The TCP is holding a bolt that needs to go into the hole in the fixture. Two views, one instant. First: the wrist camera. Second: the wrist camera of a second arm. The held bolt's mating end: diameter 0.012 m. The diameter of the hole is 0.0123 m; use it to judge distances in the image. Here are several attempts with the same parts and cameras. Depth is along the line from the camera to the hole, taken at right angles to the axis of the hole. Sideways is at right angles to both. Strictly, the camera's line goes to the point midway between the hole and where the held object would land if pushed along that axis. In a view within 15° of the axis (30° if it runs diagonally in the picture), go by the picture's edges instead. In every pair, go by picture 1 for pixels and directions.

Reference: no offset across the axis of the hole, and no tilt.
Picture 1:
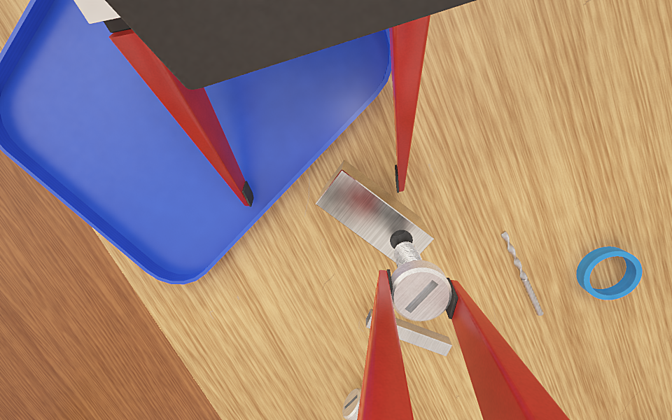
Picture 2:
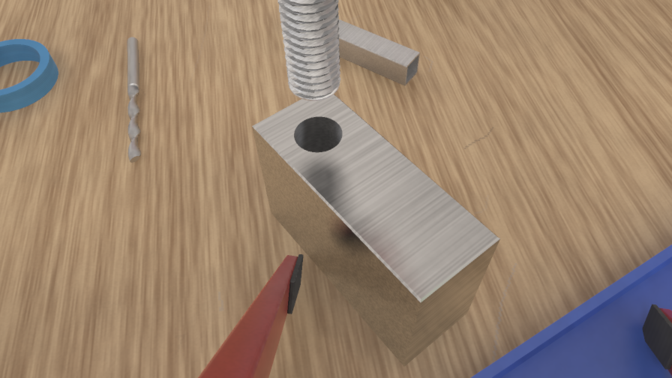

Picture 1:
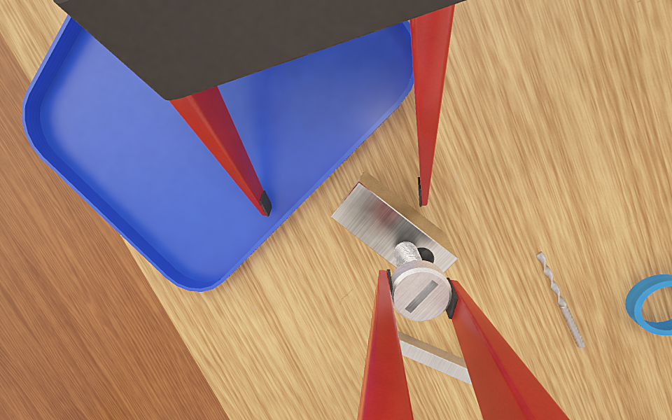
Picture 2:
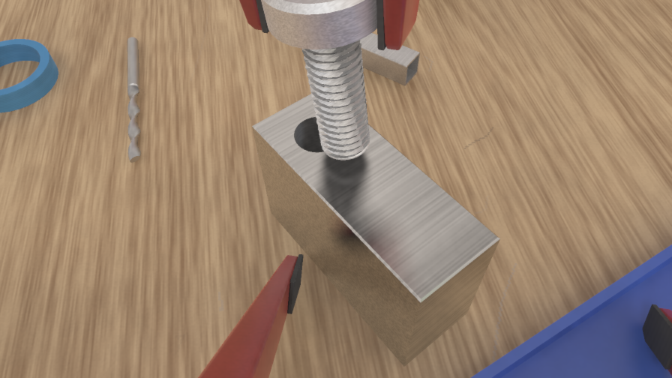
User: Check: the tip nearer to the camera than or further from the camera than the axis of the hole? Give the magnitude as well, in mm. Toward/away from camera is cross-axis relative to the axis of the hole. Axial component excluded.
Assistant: 6 mm nearer
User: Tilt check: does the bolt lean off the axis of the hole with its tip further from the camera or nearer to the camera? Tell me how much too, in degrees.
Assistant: 2 degrees nearer
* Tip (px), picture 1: x=405, y=252
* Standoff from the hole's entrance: 3 mm

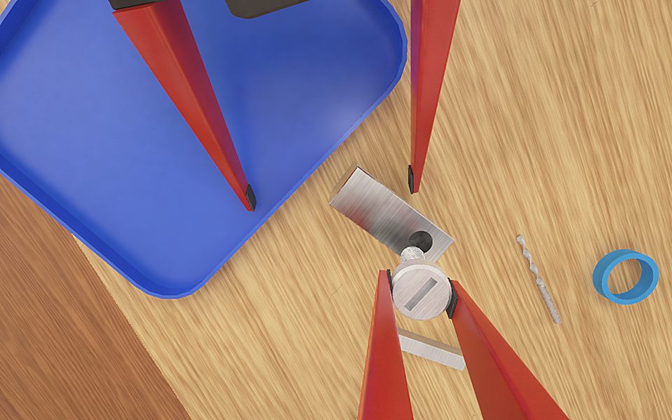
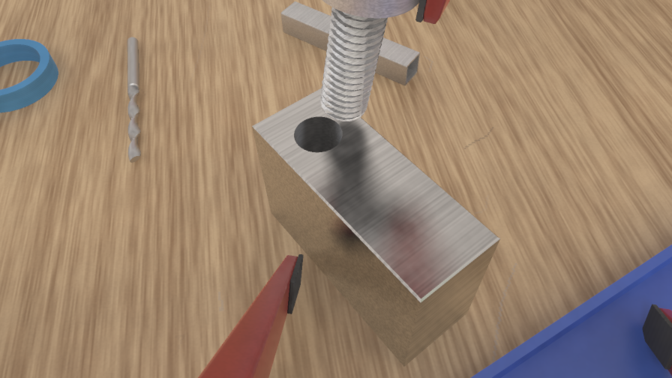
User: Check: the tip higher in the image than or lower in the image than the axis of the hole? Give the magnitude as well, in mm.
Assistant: 6 mm lower
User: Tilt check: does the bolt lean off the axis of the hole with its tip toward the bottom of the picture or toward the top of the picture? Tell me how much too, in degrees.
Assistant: 1 degree down
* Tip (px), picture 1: x=412, y=257
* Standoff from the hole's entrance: 5 mm

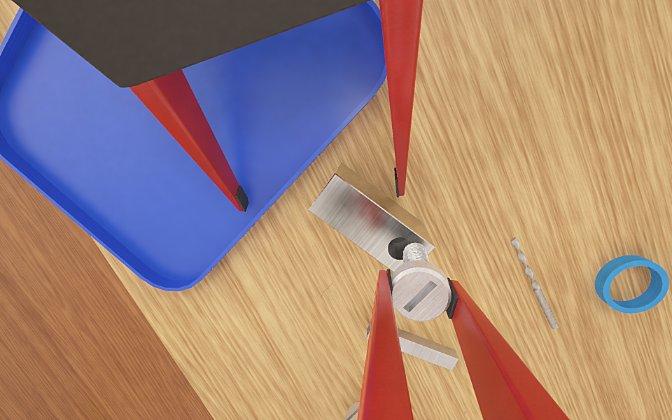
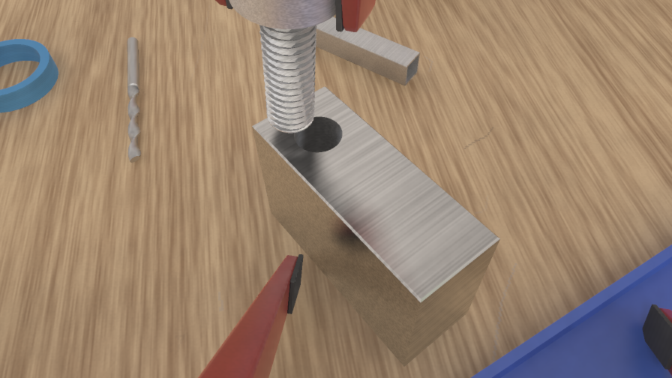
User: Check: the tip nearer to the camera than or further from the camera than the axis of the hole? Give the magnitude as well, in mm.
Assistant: 3 mm further
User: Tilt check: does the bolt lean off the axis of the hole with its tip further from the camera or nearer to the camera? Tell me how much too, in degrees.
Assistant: 2 degrees further
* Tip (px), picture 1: x=415, y=253
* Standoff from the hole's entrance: 4 mm
